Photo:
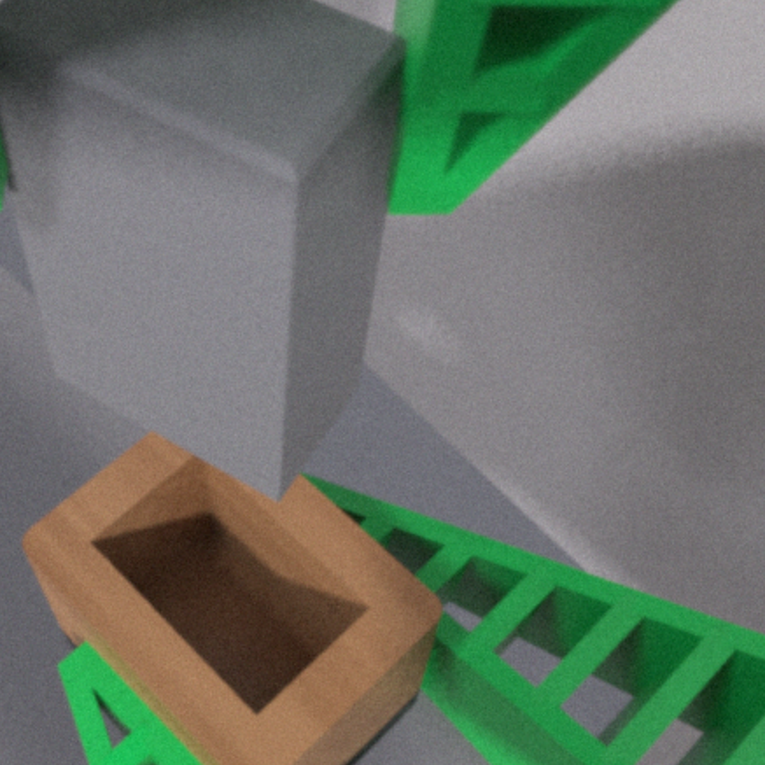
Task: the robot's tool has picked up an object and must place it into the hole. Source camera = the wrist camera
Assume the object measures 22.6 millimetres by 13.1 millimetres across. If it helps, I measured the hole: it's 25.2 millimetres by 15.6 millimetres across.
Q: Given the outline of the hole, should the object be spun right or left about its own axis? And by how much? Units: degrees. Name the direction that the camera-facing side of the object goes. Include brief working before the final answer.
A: Across its tip, its midline runs from [107, 332] to [312, 443]
Matched to the hole, that would run from [128, 313] to [293, 464]
So it's rolled about 14° right
Answer: Left, 14°
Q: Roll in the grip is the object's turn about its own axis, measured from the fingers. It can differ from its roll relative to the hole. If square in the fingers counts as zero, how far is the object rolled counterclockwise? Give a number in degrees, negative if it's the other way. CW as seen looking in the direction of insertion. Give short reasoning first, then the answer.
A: Across its tip, its midline runs from [107, 332] to [312, 443]
Square in the fingers, that would run from [84, 384] to [329, 387]
So it's rolled about 32° clockwise
Answer: -32
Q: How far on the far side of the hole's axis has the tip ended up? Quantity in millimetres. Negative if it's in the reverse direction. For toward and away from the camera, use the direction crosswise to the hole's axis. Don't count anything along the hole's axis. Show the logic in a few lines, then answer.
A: Tip at [207, 386], hole at [226, 573]
Gap along the axis ≈ 24.4 mm
Pushed straight in, it lands at [222, 511]
Its miss has a component of 62.6 px away from the camera
Scale that way ≈ 8.86 px/mm
Offset = 62.6 / 8.86 = 7.1 mm
Answer: 7.1
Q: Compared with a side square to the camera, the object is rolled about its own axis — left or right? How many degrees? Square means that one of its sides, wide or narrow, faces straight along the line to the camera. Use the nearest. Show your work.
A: Across its tip, its midline runs from [107, 332] to [312, 443]
Square to the camera, that would run from [84, 392] to [329, 379]
So it's rolled about 36° left
Answer: Left, 36°
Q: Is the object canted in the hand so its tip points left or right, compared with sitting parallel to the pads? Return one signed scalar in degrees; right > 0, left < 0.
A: 0
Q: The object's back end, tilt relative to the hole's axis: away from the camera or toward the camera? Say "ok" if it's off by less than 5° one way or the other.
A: ok
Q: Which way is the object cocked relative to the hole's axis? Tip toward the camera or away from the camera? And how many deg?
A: Away, 1°
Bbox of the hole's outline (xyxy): [89, 449, 370, 716]
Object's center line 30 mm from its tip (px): [194, 138]
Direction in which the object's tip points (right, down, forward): [0.00, 0.53, 0.85]
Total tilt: 2°
